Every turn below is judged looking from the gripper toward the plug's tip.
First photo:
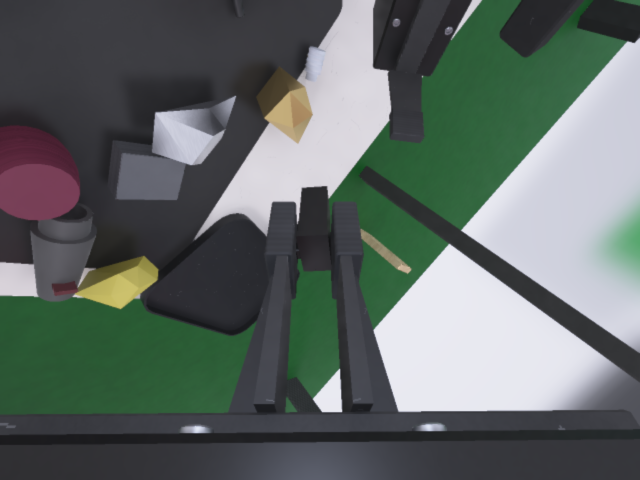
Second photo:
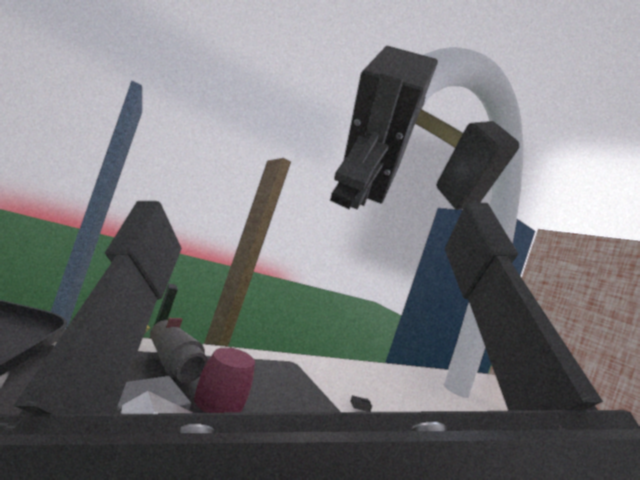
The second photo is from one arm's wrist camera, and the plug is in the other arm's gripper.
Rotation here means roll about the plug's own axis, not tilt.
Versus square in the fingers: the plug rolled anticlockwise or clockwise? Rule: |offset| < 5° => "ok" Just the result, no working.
Anticlockwise
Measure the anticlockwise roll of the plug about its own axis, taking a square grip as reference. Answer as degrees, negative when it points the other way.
+6.5
